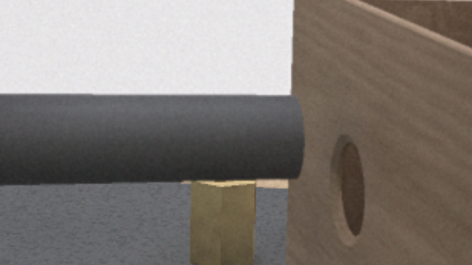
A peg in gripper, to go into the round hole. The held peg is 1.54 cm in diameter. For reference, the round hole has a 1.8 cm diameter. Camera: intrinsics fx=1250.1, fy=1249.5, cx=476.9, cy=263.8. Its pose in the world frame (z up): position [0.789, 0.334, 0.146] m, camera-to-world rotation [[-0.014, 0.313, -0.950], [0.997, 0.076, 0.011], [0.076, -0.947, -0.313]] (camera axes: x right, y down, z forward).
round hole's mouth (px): (346, 190)
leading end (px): (293, 137)
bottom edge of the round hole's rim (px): (348, 237)
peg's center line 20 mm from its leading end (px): (182, 138)
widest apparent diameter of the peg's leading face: 84 px
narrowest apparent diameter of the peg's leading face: 21 px
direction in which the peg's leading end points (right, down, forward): [0.93, -0.05, 0.38]

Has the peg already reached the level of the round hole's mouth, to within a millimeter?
no
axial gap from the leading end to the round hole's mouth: 1.1 cm
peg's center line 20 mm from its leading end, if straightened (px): (183, 139)
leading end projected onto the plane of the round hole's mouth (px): (349, 136)

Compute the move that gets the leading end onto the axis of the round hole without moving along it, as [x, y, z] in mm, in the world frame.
[-0.3, -0.1, -10.4]

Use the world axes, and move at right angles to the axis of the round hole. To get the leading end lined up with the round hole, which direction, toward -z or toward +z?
-z

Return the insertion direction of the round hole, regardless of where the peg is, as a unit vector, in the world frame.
[-0.41, 0.91, 0.00]

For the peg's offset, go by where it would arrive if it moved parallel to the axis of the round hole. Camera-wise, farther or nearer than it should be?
Nearer

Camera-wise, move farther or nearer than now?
Farther

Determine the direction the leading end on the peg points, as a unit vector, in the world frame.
[-0.39, 0.92, 0.00]
